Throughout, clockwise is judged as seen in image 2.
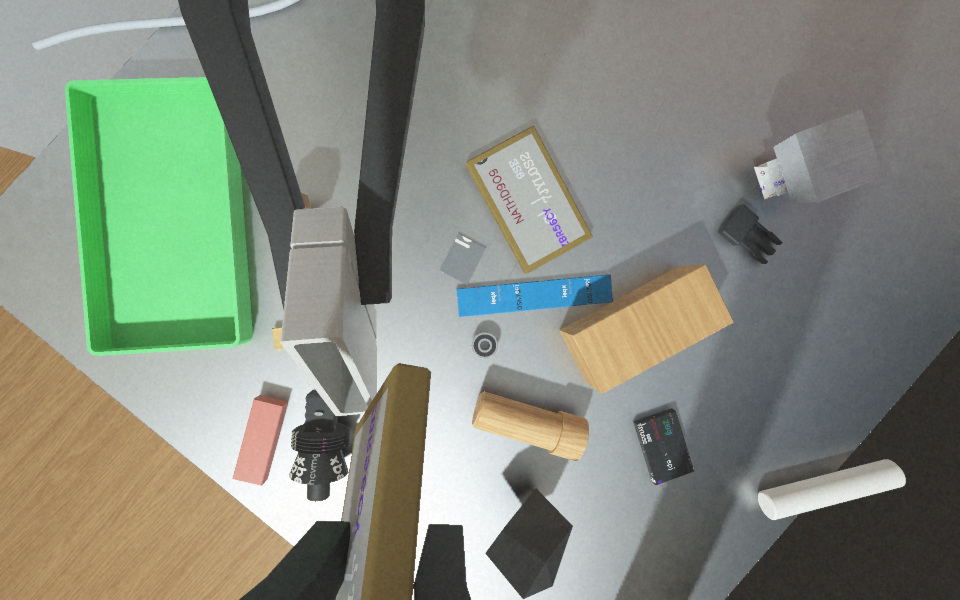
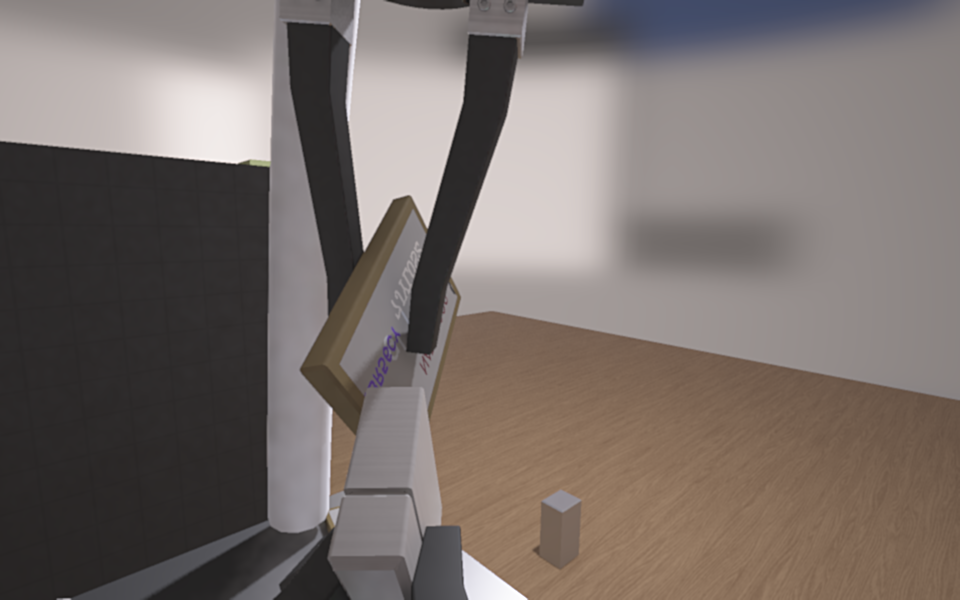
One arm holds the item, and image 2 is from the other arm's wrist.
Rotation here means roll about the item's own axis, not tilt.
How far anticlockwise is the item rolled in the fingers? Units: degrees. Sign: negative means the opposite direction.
22

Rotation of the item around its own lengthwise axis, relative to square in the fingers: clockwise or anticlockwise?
Anticlockwise
